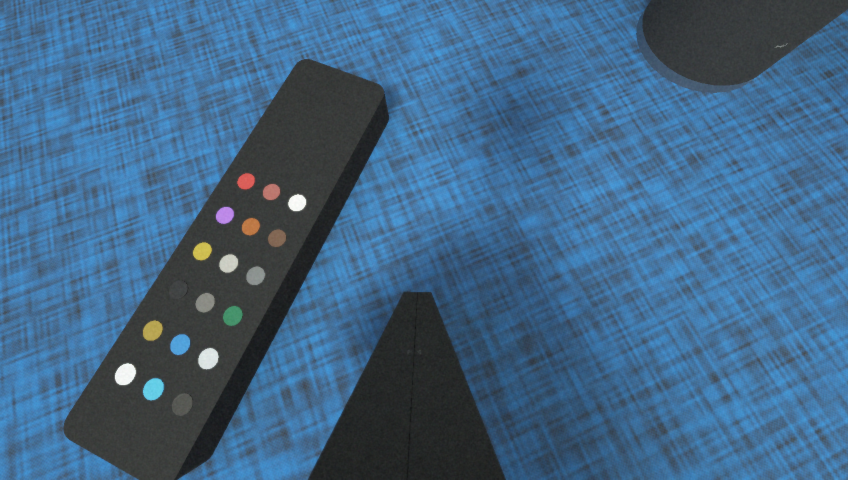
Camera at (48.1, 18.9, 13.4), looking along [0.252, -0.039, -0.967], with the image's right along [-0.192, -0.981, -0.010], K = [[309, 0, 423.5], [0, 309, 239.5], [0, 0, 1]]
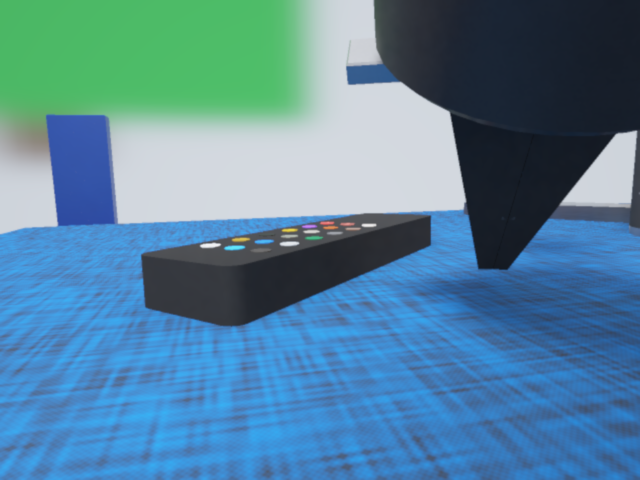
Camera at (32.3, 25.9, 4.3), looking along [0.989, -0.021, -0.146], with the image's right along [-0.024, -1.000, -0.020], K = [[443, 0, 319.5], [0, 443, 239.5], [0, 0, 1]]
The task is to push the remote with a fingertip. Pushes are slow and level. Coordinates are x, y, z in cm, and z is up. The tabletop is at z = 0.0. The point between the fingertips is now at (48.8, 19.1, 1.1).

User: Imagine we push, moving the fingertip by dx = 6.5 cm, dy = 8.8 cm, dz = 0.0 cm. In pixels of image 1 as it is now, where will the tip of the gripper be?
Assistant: (190, 194)

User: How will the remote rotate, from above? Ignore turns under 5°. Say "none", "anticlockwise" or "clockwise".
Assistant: anticlockwise

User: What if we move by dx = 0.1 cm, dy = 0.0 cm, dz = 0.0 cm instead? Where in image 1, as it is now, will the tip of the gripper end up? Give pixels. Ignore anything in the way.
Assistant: (417, 302)

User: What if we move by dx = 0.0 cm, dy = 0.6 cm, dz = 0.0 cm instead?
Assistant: (403, 307)

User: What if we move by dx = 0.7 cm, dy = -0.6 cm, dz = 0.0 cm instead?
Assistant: (428, 283)

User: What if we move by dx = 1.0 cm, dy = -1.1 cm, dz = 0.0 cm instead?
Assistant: (440, 274)
